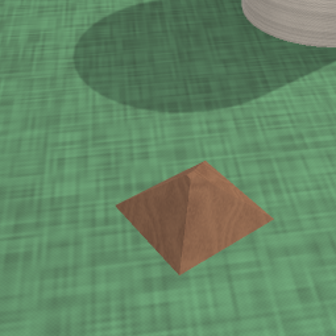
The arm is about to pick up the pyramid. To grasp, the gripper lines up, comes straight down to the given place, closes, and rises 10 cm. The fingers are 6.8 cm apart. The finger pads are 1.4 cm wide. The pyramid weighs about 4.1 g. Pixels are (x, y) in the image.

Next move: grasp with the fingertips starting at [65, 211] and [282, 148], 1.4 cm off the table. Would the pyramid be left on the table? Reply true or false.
true
